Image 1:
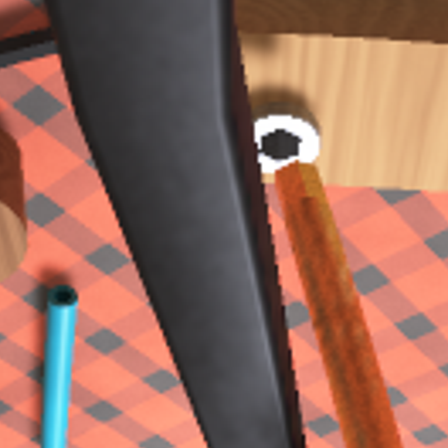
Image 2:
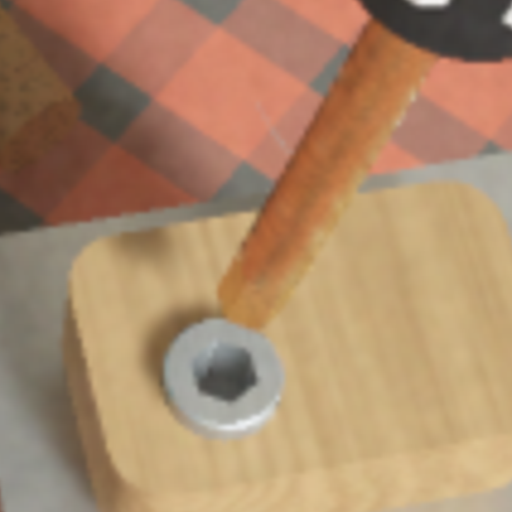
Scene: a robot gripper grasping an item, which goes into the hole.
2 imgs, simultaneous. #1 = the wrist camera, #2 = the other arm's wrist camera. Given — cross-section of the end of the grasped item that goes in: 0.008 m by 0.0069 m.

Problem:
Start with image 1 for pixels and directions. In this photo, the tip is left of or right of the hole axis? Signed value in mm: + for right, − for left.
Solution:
2.5
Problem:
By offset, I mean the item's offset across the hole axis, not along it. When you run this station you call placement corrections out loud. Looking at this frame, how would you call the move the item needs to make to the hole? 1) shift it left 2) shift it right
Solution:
1
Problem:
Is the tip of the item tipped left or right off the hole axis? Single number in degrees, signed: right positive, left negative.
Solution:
-10
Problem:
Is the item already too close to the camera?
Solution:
Yes
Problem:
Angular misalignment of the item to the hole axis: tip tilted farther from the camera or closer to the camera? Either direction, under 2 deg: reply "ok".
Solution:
ok
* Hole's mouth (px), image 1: (279,145)
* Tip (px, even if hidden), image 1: (295,174)
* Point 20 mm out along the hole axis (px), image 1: (281,222)
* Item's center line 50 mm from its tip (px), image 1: (362,404)
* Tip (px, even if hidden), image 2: (246,303)
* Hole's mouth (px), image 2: (224,371)
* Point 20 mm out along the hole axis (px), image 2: (243,294)
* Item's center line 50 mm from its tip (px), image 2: (386,68)
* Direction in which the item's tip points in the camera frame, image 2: [-0.24, 0.57, 0.78]
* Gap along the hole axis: 11.0 mm
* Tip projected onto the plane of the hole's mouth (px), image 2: (236,345)
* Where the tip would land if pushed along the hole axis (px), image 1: (293,133)
